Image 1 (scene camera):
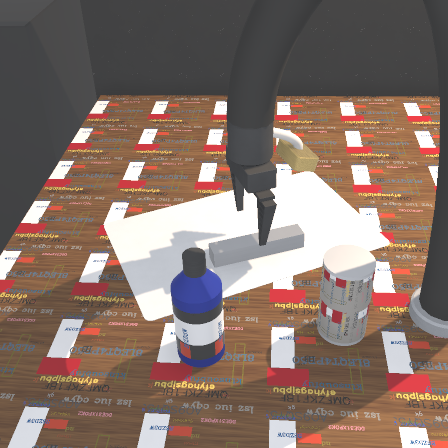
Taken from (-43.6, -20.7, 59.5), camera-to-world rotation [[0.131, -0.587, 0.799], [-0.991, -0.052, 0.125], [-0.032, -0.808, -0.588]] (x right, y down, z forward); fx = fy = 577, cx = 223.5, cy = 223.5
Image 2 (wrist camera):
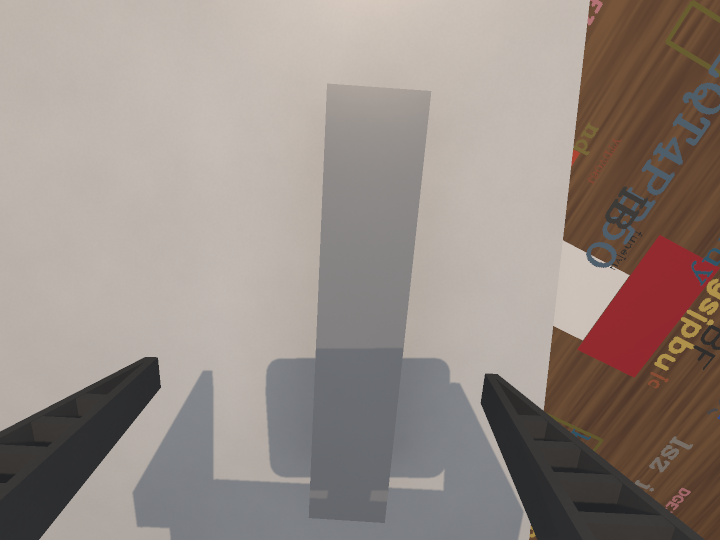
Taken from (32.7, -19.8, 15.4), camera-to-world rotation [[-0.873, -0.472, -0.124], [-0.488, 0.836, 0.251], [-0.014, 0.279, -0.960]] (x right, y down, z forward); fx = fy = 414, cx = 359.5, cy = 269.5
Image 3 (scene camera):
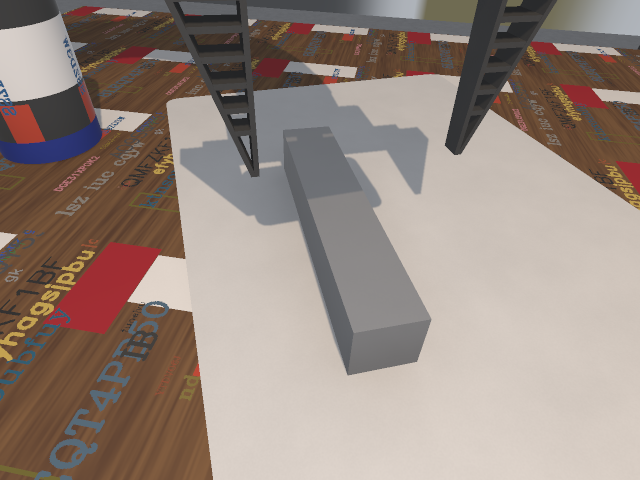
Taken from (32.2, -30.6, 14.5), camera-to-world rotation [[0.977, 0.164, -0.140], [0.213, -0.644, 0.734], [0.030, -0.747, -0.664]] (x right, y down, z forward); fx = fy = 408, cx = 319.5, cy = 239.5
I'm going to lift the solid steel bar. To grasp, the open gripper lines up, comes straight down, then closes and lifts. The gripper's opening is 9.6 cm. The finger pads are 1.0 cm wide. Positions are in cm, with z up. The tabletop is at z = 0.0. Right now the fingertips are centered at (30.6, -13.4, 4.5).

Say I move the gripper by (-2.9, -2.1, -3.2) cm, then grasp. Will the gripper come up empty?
No.
